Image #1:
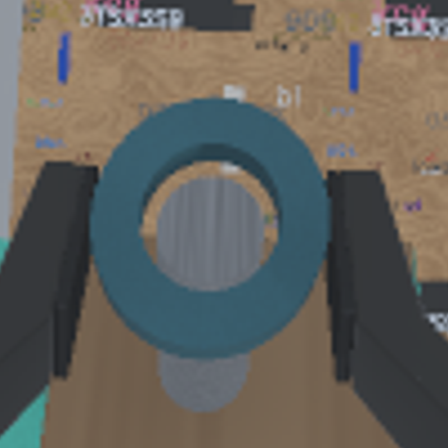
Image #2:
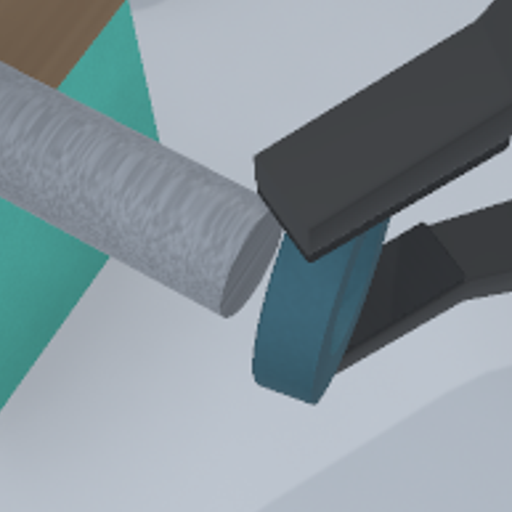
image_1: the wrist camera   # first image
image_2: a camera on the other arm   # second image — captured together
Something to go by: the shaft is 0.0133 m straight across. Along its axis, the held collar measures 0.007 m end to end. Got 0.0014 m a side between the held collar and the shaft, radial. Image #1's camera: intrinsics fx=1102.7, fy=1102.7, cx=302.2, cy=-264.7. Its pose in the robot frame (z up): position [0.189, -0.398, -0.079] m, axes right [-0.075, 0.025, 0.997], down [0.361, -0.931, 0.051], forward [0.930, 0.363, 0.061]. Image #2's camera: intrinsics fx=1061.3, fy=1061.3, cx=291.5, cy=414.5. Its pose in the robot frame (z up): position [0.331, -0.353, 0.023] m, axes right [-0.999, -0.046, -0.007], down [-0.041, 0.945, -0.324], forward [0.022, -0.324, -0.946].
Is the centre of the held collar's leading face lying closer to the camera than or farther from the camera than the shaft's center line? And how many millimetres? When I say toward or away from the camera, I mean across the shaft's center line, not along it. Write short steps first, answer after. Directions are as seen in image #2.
Image #2: leading end at (299, 263), shaft at (253, 262)
Image #1: leading end at (210, 230), shaft at (210, 227)
Let g be the gap along the axis, d the offset away from image #2's camera, and s the offset downward in image #2
s ≈ -2.2 mm
In image #2 it looks 4.4 mm out along the axis: 0.96 g + 0.27 d = 4.4
In image #1 it looks 0.0 mm across the axis (right is positive): -0.92 d - 0.4 s = 0.0
Solving: g = 4.3 mm, d = 1.0 mm
Answer: 1.0 mm farther

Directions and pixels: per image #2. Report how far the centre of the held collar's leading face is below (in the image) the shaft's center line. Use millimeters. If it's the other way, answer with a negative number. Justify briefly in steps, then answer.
Leading end at (299, 263), shaft at (253, 262)
Gap along the axis ≈ 4.3 mm
Pushed straight on, it lands at (264, 245)
Its miss has a component of 20.5 px up in the image
Scale that way ≈ 9.43 px/mm
Offset = 20.5 / 9.43 = 2.2 mm
Answer: -2.2

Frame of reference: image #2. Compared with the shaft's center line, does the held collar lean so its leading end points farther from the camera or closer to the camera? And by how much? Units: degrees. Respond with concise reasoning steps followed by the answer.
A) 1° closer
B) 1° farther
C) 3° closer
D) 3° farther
If it were straight, the held collar would be seen about 77° from end-on
It's seen about 80° from end-on
Its back end leans 80 - 77 = 3° farther from the camera, so its leading end points closer to the camera
Answer: C
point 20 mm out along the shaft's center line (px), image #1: (214, 144)
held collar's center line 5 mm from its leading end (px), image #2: (343, 278)
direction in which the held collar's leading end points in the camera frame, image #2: [-0.93, -0.34, 0.13]
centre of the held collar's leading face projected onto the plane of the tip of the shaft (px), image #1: (209, 246)

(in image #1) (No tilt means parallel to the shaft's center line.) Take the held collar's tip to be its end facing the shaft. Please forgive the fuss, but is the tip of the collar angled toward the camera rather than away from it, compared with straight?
No

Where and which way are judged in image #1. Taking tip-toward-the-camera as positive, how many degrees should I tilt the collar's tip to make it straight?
9 degrees
